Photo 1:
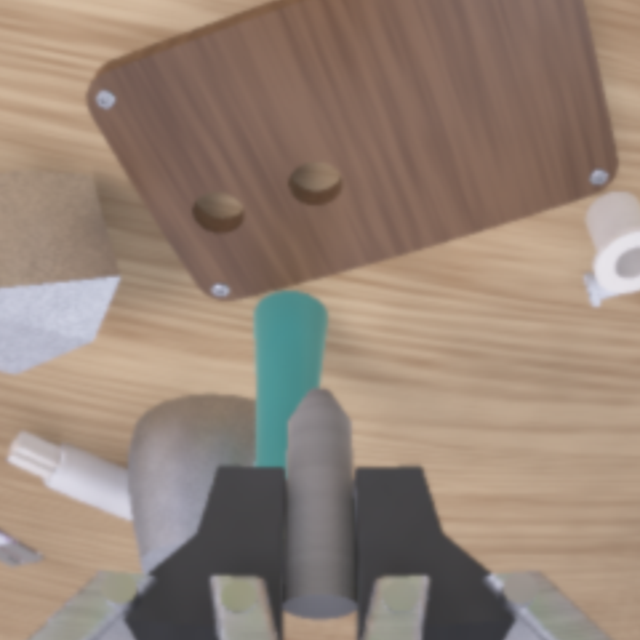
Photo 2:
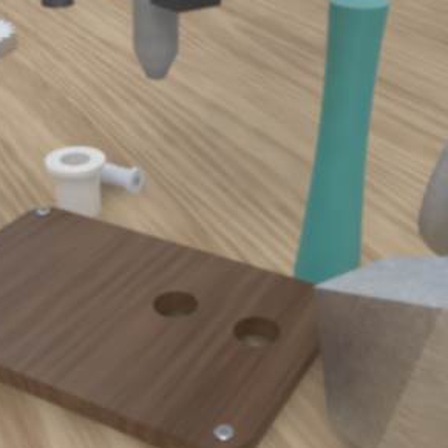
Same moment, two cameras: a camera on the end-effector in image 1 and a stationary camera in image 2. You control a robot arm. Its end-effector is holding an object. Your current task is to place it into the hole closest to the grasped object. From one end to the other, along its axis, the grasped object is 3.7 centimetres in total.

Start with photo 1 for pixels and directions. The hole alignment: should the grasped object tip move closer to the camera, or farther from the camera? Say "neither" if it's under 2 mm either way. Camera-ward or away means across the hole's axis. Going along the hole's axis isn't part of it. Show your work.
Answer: Photo 1: tip at (319, 395), hole at (315, 184)
Photo 2: tip at (156, 77), hole at (175, 304)
Let g be the gap along the axis, d the offset away from photo 1's camera, and s the offset to the right in photo 1
s ≈ 1.2 mm
In photo 1 it looks 34.3 mm out along the axis: 0.6 g + 0.8 d = 34.3
In photo 2 it looks -3.5 mm across the axis (right is positive): 0.79 d - 0.61 s = -3.5
Solving: g = 61.8 mm, d = -3.5 mm
=> farther
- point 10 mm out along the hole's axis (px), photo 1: (315, 212)
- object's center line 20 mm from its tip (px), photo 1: (319, 501)
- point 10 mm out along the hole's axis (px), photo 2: (174, 272)
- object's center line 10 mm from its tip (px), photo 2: (156, 30)
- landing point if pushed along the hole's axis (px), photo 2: (162, 306)
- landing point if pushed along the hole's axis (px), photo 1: (321, 171)
